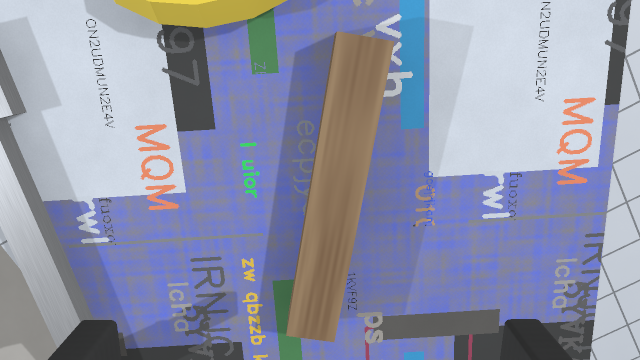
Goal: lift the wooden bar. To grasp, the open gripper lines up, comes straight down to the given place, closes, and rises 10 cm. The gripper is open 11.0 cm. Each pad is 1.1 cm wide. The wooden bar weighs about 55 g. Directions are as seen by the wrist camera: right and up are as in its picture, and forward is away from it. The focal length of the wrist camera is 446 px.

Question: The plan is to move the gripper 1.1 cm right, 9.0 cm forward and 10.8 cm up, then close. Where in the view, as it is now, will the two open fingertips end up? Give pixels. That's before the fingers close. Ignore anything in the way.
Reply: (225, 52) and (450, 54)

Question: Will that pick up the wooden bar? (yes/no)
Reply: yes

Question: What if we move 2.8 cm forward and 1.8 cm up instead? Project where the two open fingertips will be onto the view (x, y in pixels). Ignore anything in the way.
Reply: (156, 260) and (468, 261)

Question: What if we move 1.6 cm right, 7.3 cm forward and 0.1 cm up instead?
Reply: (229, 280) and (472, 280)

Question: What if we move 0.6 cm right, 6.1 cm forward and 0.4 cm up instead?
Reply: (198, 279) and (456, 279)

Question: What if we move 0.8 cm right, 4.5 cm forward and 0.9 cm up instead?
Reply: (192, 275) and (474, 275)

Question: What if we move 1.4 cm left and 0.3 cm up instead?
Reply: (70, 331) and (452, 331)
